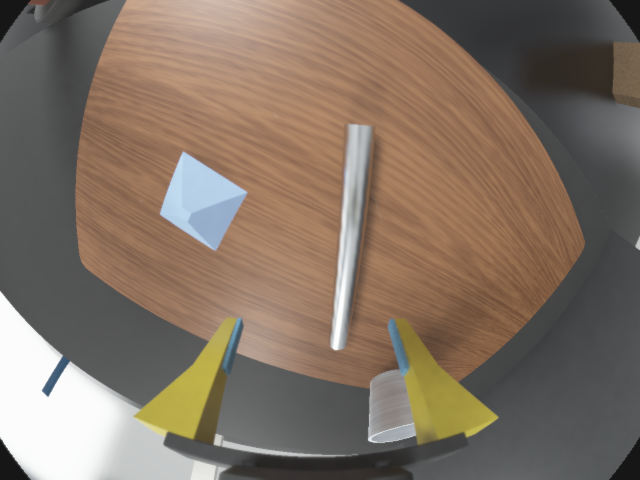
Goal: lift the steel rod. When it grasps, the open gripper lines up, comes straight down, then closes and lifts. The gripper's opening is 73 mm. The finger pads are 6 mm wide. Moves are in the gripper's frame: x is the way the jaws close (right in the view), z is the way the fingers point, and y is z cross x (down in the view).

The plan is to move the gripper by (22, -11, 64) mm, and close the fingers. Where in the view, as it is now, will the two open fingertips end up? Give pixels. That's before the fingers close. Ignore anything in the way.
(295, 243) and (398, 243)

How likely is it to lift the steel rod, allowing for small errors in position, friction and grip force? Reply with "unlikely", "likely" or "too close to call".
likely

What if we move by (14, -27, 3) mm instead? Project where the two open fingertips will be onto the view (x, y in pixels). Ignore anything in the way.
(264, 276) and (425, 275)

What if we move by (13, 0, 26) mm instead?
(276, 290) and (399, 289)
